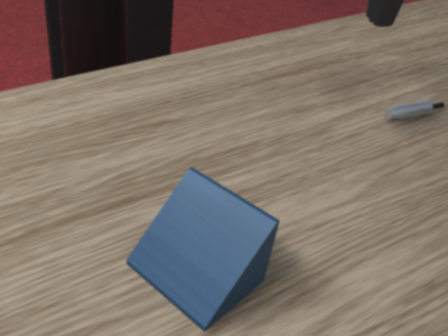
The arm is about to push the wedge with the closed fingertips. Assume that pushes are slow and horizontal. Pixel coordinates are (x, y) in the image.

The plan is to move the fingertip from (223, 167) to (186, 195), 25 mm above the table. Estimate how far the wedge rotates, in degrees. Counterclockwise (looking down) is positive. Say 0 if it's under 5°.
24
